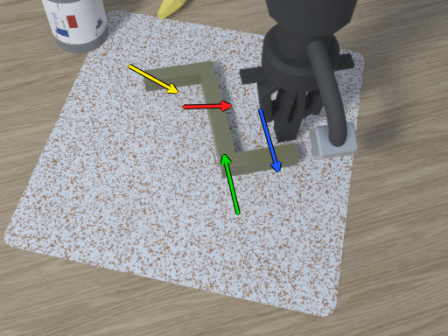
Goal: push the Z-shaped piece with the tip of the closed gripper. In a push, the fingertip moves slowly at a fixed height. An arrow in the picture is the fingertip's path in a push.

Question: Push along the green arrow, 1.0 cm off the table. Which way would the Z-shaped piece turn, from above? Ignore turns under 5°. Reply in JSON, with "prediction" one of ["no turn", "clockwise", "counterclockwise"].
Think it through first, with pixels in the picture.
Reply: The push goes from (237, 213) to (224, 156).
In the picture, it goes mostly up.
The center of mass is at (216, 116).
The push's line passes through the center of mass.
Pushing up, through the center of mass, slides it with almost no turn.
Answer: {"prediction": "no turn"}
